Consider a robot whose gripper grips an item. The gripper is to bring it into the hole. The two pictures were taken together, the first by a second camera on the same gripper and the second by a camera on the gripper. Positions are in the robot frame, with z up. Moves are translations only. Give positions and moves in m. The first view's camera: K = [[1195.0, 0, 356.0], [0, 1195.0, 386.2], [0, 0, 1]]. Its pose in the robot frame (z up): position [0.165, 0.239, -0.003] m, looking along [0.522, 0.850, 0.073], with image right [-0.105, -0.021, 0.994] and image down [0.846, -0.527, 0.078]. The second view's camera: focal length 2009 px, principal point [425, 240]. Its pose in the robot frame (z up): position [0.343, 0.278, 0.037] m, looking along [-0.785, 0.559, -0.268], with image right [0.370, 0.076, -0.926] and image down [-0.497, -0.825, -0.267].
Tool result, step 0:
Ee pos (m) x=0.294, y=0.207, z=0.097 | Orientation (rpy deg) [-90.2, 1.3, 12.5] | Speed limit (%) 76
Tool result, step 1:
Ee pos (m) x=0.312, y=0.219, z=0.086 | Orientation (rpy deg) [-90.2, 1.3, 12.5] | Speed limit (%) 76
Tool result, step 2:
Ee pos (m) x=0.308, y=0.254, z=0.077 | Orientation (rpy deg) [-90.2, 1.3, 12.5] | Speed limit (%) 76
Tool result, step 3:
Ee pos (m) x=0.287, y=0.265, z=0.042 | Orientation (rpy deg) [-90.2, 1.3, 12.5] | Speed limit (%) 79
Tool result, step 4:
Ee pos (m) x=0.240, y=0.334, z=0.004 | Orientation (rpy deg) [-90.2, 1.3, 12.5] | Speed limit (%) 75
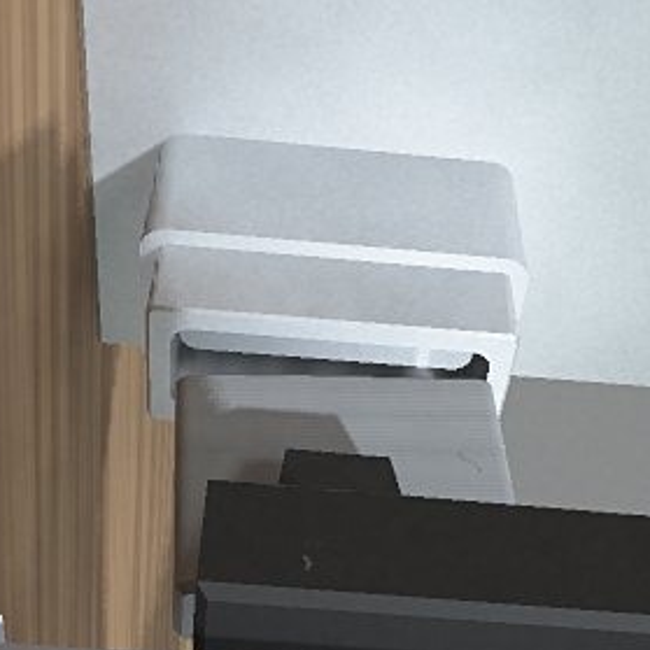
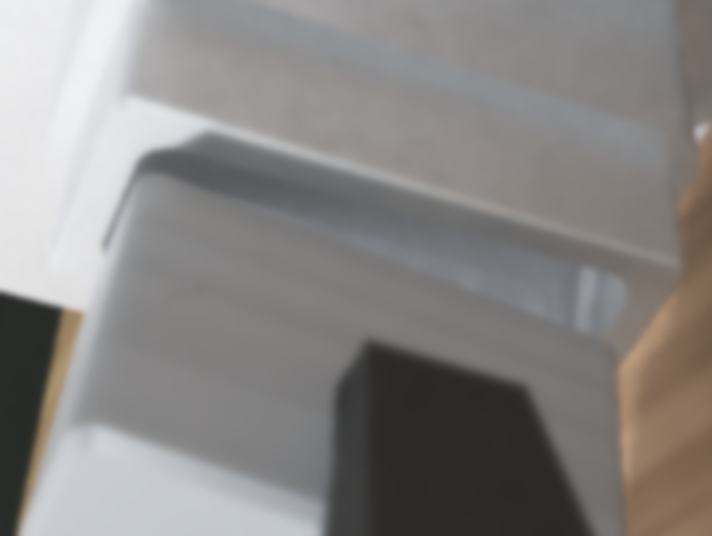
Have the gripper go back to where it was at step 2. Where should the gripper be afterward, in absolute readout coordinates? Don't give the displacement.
x=0.308, y=0.254, z=0.077
